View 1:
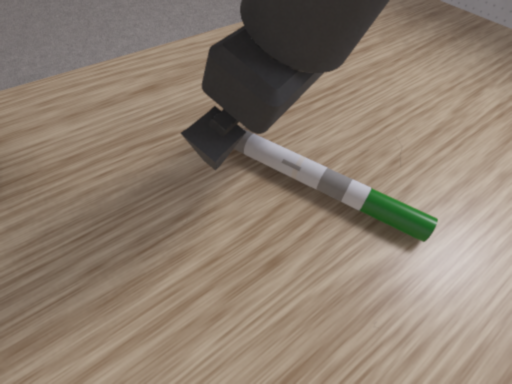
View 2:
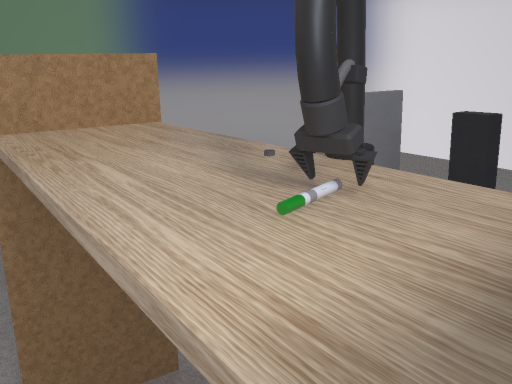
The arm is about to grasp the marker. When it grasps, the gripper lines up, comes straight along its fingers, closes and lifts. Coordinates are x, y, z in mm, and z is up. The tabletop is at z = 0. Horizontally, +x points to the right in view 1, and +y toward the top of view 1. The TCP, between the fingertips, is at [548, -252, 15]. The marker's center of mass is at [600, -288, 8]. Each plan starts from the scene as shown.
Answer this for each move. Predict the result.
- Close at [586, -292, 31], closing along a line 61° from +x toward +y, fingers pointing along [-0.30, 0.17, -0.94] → The fingers miss it, and close on air.
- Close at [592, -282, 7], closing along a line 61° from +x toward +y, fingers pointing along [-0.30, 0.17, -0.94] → It's held firmly, and lifts cleanly.
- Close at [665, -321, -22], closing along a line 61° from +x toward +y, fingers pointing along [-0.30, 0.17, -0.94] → A finger hits the table on the way in.
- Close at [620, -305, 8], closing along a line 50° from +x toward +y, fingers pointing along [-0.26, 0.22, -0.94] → It's held firmly, and lifts cleanly.
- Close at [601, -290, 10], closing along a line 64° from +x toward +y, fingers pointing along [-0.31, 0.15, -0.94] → It's held firmly, and lifts cleanly.
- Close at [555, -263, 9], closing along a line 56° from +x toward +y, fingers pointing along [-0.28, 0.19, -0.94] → It's held firmly, and lifts cleanly.
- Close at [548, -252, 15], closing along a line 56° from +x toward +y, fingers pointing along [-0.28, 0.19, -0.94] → It slips out of the fingers as they lift.
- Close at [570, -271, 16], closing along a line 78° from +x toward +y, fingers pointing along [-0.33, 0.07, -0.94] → It slips out of the fingers as they lift.
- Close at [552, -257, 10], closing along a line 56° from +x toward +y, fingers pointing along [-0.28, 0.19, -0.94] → It's held firmly, and lifts cleanly.
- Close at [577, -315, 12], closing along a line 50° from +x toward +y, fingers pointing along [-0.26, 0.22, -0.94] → A finger hits the marker on the way in.
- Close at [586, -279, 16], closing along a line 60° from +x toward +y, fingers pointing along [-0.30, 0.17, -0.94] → It slips out as the fingers close.
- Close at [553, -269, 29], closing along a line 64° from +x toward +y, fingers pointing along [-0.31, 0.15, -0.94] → The fingers miss it, and close on air.
